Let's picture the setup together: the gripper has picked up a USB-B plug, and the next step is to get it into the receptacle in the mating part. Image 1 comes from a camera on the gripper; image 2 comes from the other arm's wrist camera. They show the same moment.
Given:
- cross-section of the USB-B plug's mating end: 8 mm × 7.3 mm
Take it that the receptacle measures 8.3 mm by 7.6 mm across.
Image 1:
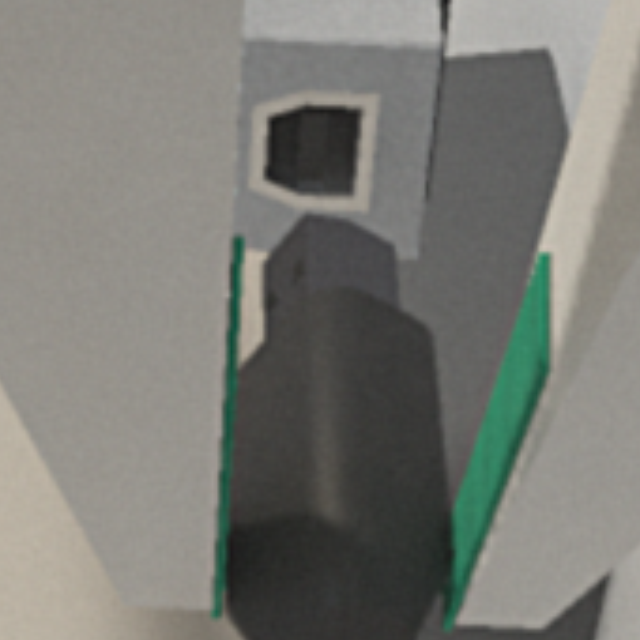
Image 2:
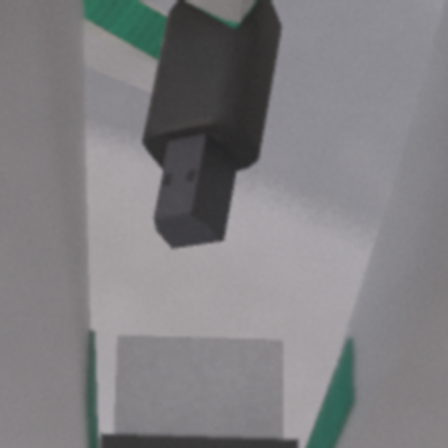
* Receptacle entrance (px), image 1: (312, 150)
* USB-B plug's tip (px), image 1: (323, 256)
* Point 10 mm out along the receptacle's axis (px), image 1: (311, 213)
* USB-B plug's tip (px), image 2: (184, 231)
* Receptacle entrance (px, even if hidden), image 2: (195, 367)
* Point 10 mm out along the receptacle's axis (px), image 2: (196, 294)
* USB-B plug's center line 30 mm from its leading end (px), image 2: (221, 39)
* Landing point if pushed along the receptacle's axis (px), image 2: (181, 369)
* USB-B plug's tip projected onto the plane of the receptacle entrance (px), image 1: (323, 133)

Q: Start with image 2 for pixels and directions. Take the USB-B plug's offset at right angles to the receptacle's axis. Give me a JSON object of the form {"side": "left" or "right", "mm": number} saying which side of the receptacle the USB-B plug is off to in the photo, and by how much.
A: {"side": "left", "mm": 1.7}

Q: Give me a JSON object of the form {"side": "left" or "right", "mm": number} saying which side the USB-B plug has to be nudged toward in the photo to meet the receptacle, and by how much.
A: {"side": "right", "mm": 1.7}

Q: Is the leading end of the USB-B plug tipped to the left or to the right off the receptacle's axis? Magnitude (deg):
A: Left, 9°

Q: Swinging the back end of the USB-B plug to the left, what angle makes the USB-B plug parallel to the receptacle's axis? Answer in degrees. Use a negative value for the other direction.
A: 9

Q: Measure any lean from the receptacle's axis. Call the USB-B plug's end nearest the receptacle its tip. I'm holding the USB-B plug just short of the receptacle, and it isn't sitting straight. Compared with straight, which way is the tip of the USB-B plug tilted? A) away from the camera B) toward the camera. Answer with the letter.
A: B

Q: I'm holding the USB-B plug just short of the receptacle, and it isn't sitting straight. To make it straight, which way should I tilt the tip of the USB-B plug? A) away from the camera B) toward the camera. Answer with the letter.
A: A

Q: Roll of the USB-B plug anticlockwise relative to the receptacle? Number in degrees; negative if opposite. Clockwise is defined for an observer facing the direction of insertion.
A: -31

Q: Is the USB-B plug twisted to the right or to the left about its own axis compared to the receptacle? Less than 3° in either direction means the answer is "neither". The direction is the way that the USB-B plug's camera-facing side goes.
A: Left

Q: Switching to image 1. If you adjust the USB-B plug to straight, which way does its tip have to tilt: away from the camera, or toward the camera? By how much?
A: Away from the camera, 9 degrees

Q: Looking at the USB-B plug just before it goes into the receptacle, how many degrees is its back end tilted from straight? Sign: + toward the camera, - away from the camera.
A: -9°
